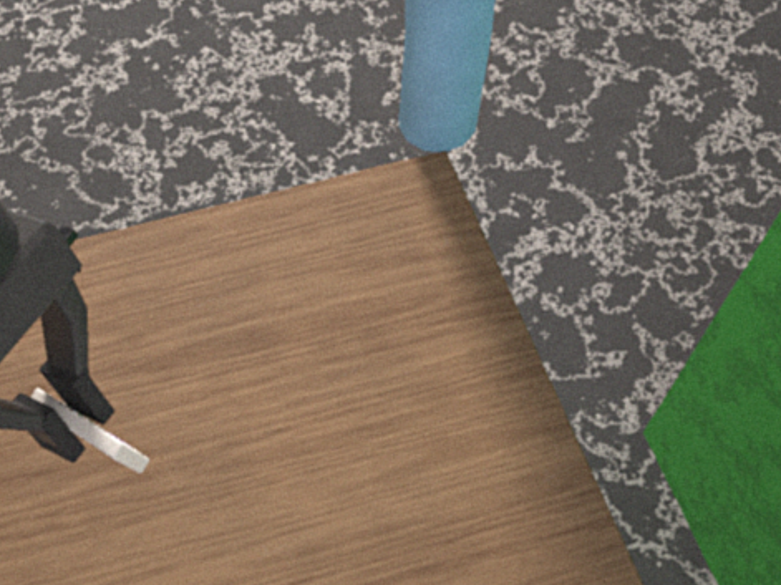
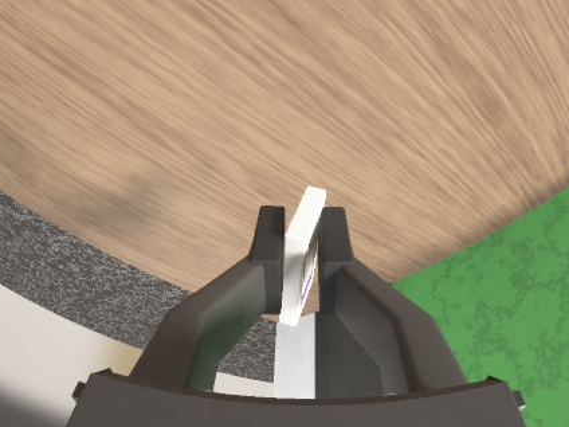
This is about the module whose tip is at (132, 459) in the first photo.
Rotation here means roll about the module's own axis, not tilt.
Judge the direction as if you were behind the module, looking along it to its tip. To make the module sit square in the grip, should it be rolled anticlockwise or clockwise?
Anticlockwise

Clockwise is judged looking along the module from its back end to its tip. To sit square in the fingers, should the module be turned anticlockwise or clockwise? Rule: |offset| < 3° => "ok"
Anticlockwise

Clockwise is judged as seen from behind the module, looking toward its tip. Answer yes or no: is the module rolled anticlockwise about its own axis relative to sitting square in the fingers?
No

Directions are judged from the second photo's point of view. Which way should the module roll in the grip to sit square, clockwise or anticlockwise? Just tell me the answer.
Anticlockwise
